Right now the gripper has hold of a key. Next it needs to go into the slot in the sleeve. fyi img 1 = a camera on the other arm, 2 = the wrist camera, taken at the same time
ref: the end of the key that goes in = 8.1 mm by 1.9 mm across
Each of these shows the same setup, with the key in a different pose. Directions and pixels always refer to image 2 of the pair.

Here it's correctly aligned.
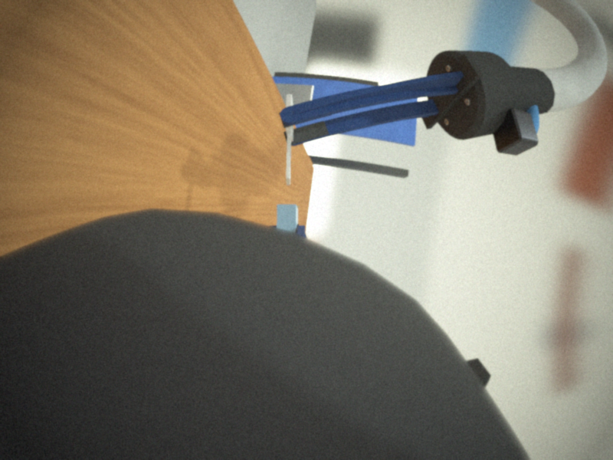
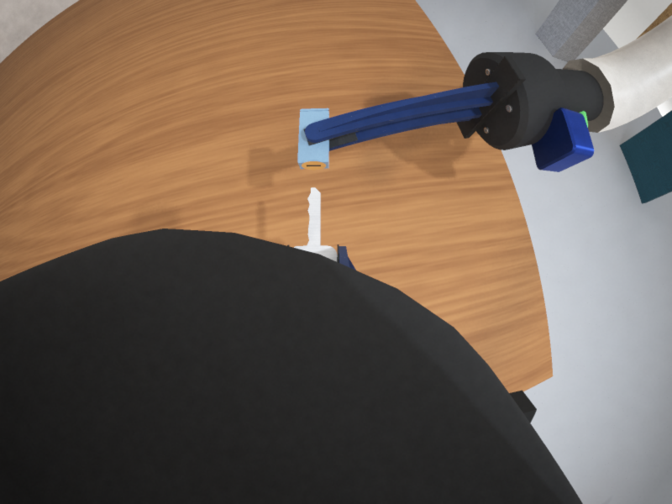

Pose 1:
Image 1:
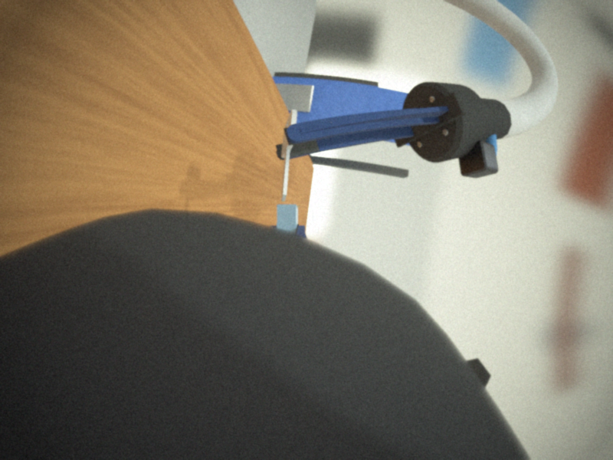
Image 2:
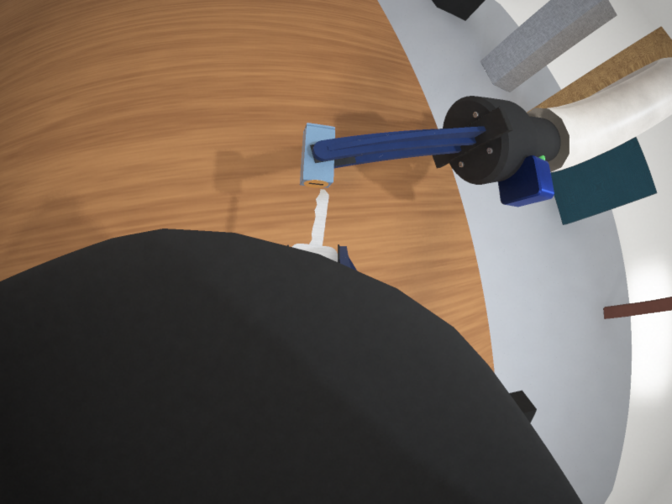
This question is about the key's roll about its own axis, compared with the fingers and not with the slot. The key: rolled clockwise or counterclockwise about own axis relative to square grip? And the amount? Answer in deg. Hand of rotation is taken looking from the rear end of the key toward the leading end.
0°

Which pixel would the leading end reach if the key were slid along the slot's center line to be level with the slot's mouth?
[322, 186]

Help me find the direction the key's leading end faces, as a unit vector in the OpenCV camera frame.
[0.11, -0.98, 0.14]

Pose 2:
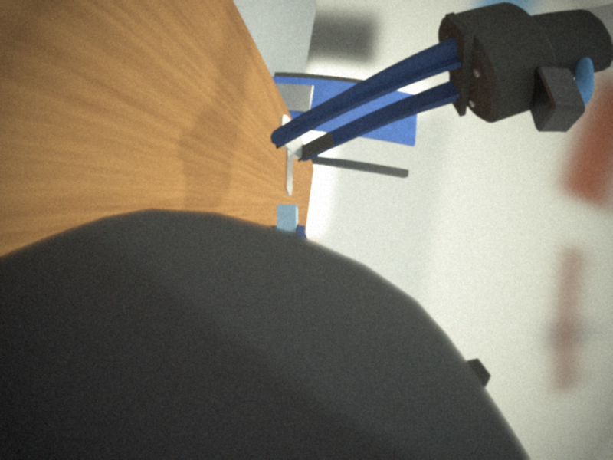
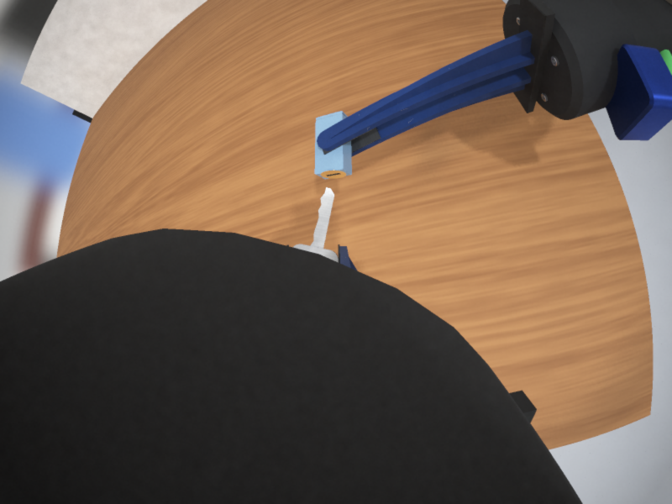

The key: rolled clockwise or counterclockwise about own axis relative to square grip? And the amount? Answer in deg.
Counterclockwise, 1°

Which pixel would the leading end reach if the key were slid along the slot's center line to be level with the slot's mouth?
[328, 175]

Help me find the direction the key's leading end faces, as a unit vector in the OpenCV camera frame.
[0.20, -0.98, -0.09]

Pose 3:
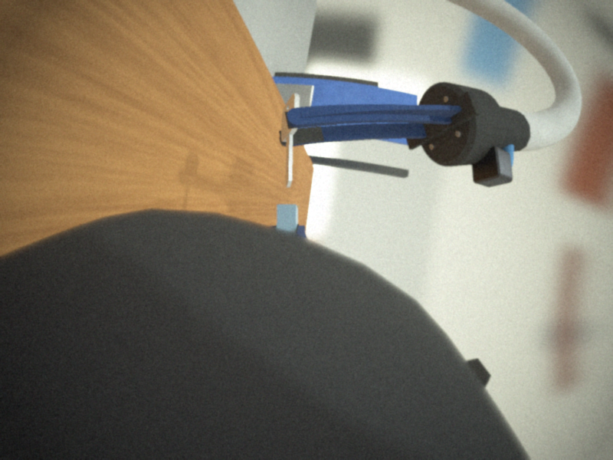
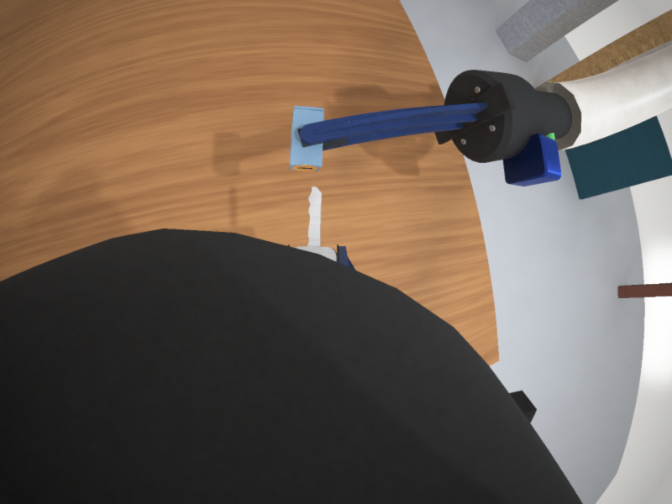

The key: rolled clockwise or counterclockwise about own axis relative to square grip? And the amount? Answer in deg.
Counterclockwise, 9°

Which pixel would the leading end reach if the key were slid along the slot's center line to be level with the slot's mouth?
[314, 168]

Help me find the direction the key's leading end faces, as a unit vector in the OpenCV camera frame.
[0.02, -1.00, -0.05]

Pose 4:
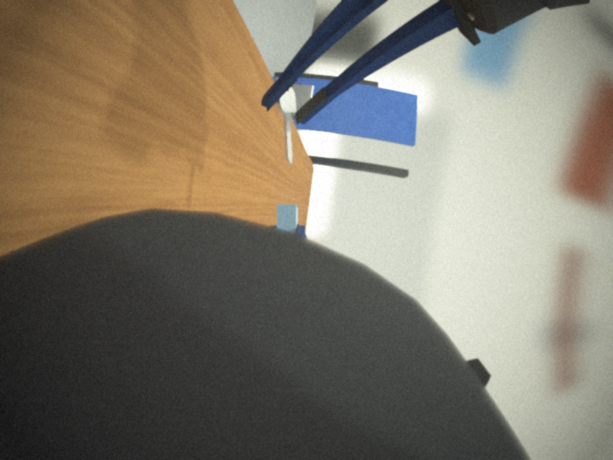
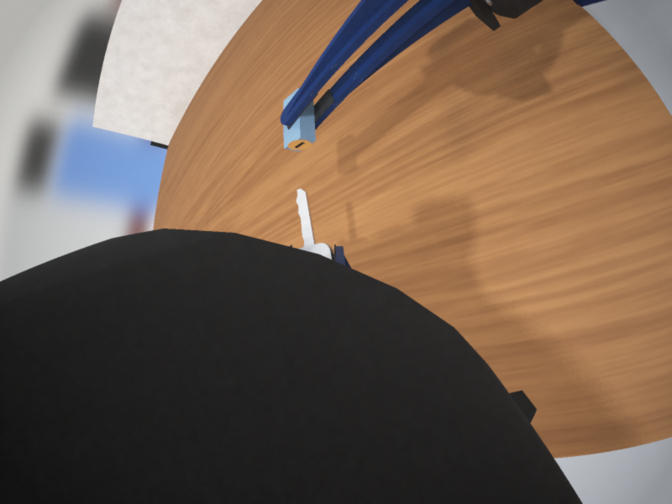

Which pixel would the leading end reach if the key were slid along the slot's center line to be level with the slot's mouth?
[297, 145]

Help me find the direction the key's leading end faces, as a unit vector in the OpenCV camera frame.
[-0.18, -0.98, 0.05]
